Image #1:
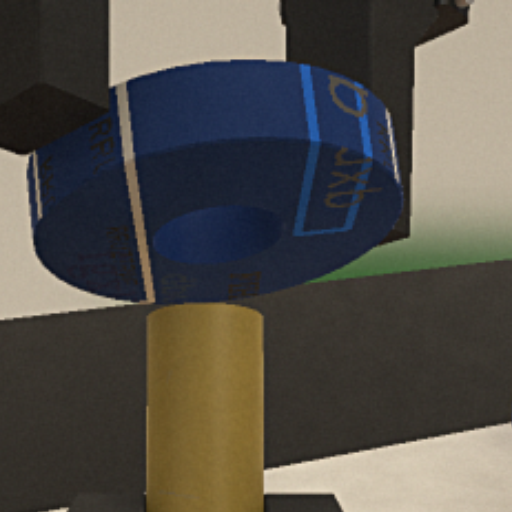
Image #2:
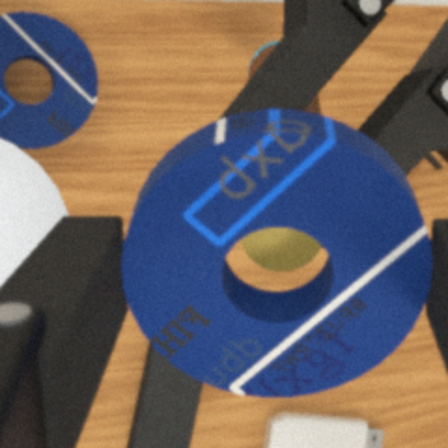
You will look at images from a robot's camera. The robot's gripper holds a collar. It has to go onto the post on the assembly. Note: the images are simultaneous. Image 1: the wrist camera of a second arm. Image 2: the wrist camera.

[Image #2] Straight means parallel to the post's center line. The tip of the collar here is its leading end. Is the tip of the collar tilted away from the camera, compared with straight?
No
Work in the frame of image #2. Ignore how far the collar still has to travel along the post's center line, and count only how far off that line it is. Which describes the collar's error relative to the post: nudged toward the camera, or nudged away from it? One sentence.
It's nudged toward the camera.
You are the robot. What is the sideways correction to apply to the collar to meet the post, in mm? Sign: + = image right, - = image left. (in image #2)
+0.9 mm
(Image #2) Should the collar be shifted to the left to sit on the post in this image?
No
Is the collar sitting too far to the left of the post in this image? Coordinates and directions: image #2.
Yes
